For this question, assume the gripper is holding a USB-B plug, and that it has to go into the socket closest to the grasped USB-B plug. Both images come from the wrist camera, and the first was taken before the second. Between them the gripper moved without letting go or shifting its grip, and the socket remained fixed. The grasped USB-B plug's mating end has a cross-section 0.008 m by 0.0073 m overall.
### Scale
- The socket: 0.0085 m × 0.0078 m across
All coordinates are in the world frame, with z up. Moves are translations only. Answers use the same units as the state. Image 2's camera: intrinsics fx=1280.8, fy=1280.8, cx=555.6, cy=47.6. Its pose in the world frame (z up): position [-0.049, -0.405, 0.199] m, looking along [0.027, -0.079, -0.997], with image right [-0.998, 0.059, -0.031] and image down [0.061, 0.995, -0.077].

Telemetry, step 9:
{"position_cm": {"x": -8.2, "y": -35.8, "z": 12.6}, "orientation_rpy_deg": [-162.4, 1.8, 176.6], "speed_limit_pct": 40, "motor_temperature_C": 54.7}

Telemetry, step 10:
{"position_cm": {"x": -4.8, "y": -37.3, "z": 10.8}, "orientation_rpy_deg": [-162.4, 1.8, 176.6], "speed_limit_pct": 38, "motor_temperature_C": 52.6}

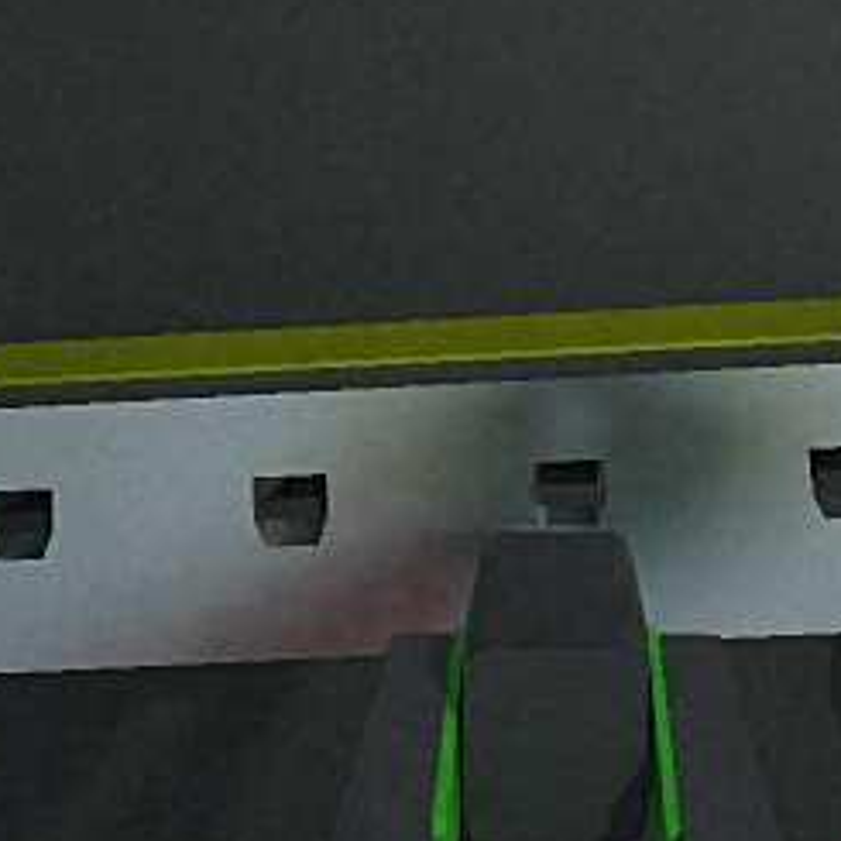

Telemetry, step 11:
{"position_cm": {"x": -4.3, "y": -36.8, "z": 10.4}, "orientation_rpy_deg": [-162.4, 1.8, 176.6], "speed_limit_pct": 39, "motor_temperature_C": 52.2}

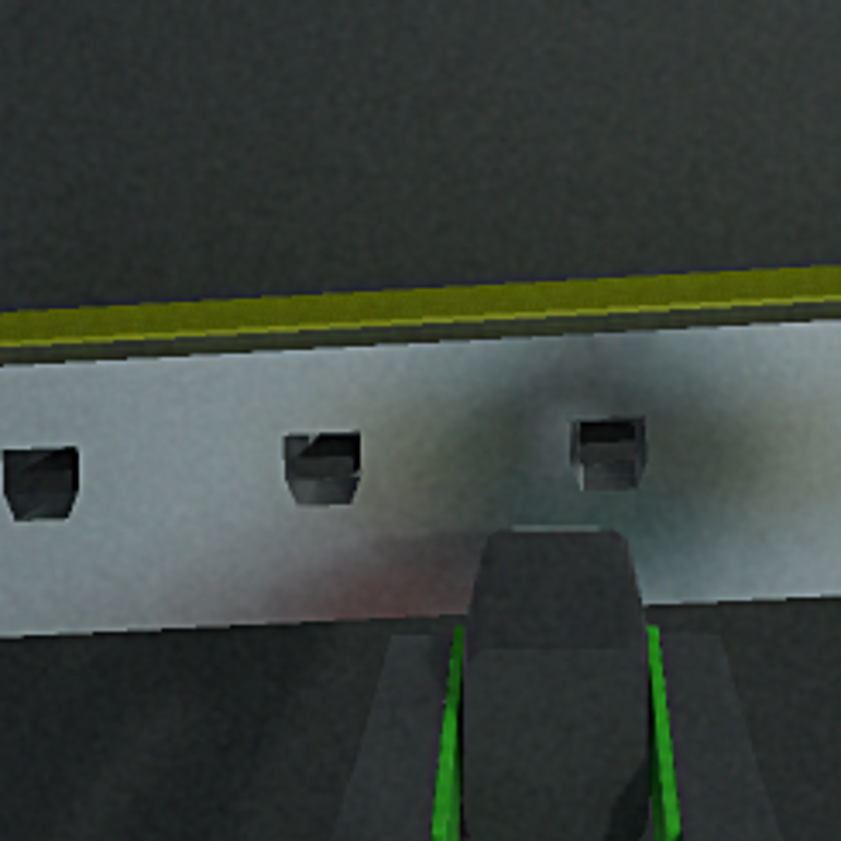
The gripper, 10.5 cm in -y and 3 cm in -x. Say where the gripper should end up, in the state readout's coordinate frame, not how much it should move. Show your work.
Now at {"x": -4.3, "y": -36.8, "z": 10.4}
Move by {"x": -3.0, "y": -10.5, "z": 0.0}
x: -4.3 - 3.0 = -7.3
y: -36.8 - 10.5 = -47.3
z: 10.4 + 0.0 = 10.4
Answer: {"x": -7.3, "y": -47.3, "z": 10.4}
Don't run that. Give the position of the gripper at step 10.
{"x": -4.8, "y": -37.3, "z": 10.8}
